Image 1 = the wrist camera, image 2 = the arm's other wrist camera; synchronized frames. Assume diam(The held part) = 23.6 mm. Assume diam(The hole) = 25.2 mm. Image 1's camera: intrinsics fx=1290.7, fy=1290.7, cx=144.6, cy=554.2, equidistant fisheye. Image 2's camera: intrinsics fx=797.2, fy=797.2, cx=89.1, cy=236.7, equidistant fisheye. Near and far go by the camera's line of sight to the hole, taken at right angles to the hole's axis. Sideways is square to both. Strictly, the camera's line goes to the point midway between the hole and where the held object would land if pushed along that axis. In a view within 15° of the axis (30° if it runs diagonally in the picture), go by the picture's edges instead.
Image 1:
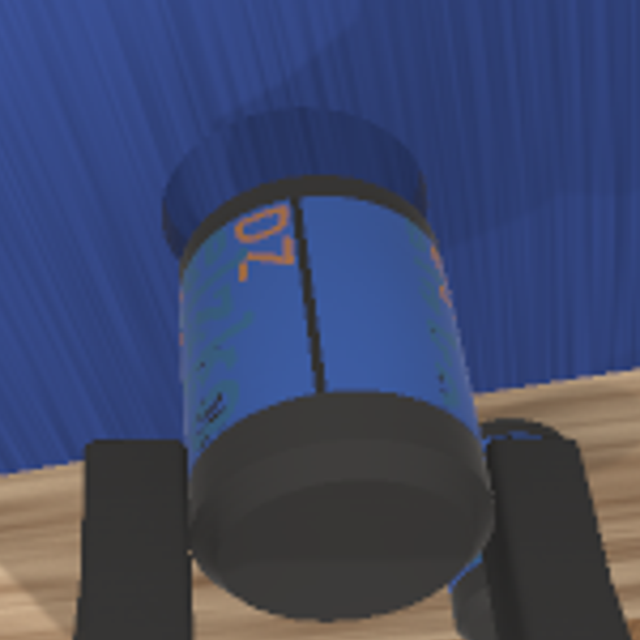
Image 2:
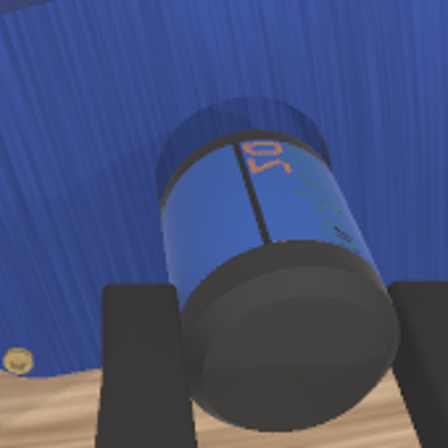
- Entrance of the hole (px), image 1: (295, 213)
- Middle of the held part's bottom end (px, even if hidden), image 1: (308, 259)
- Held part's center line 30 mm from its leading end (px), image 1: (343, 533)
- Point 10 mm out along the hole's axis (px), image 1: (305, 288)
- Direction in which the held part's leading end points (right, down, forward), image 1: [-0.01, -0.84, 0.55]
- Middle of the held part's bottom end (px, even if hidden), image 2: (247, 200)
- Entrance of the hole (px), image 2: (244, 177)
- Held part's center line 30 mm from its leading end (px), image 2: (292, 355)
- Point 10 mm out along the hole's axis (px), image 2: (256, 216)
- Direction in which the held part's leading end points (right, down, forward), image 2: [0.00, -0.57, 0.82]
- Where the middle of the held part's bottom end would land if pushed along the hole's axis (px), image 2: (239, 177)
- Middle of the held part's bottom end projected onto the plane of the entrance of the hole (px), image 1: (301, 214)

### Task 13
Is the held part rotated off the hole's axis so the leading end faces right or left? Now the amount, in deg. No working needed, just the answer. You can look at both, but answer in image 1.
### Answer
0°

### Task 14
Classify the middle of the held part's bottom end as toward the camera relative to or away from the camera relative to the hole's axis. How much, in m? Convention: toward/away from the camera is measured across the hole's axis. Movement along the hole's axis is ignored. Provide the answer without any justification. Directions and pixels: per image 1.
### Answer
0.000 m
